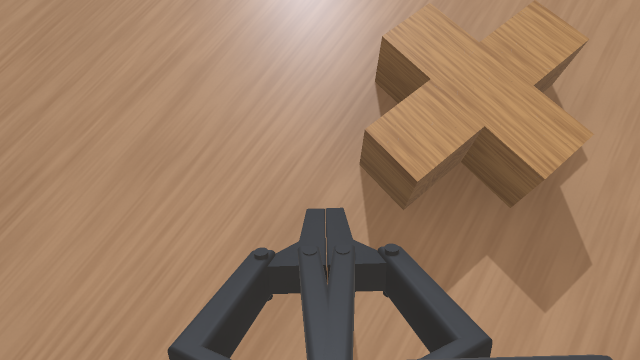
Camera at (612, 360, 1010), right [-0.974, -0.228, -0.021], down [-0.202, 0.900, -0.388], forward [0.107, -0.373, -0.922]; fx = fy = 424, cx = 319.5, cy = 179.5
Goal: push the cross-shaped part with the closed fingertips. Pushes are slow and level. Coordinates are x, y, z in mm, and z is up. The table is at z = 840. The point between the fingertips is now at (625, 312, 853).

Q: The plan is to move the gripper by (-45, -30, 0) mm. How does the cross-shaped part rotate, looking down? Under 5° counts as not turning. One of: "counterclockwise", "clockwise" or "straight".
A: counterclockwise

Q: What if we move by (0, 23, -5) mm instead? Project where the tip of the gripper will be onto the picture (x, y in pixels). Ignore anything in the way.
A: (311, 281)

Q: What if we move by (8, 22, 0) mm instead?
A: (292, 272)

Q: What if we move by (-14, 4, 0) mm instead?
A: (358, 238)

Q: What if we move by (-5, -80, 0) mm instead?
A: (375, 57)

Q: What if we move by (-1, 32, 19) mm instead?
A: (304, 297)
